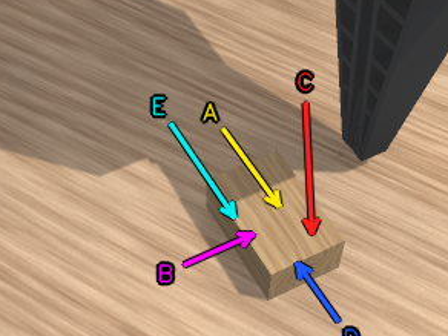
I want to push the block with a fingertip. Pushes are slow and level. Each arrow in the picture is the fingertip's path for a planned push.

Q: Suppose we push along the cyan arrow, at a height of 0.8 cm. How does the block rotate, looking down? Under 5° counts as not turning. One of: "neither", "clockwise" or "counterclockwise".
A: counterclockwise

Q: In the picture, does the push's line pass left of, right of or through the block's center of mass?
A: Left of it

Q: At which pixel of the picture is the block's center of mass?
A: (272, 223)

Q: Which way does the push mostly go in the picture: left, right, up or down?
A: down

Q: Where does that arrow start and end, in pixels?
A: From (171, 124) to (233, 216)
